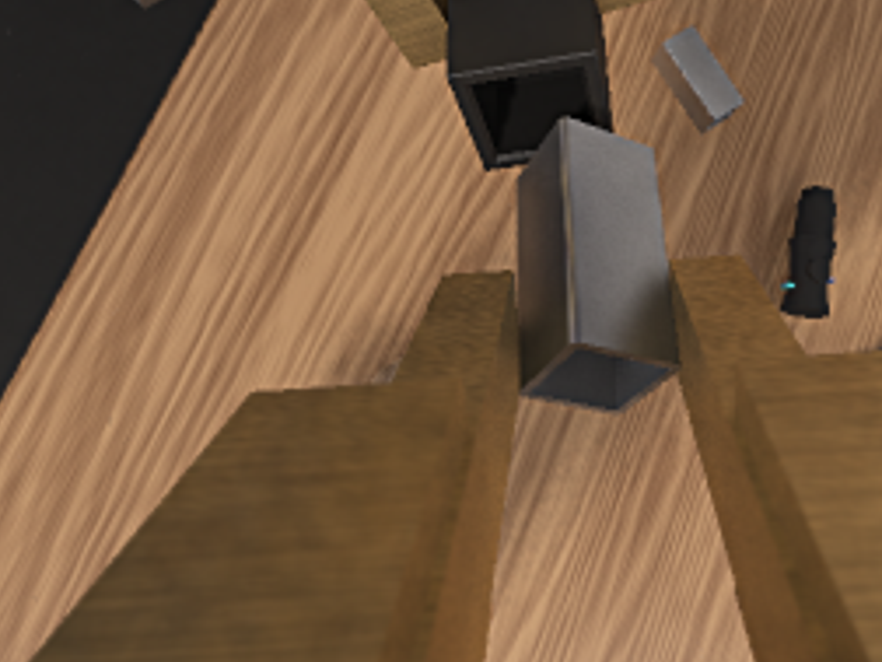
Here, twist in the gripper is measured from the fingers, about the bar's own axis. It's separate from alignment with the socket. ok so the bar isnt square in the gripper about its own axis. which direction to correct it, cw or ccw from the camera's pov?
ccw
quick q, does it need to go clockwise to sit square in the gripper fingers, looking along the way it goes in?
no
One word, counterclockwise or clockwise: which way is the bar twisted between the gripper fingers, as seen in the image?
clockwise
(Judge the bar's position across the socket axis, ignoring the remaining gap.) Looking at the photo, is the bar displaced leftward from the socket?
No
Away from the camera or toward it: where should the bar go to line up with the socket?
Toward it
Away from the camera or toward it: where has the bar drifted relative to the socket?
Away from it
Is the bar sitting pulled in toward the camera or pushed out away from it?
Pushed out away from the camera, 2.4 mm.
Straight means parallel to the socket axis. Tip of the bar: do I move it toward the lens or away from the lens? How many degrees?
Toward the lens, 2°
